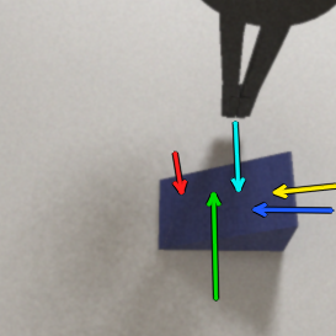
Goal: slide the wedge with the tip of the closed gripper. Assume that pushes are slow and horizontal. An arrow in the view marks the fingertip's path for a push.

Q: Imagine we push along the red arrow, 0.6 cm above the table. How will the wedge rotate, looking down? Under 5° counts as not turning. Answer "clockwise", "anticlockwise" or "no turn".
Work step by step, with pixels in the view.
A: The push goes from (175, 153) to (181, 192).
In the view, it goes mostly down.
The center of mass is at (240, 206). Projected to the push's height, it's at (238, 211).
The push's line passes left of the center of mass.
Pushing down, left of the center of mass, turns it counterclockwise.
Answer: anticlockwise
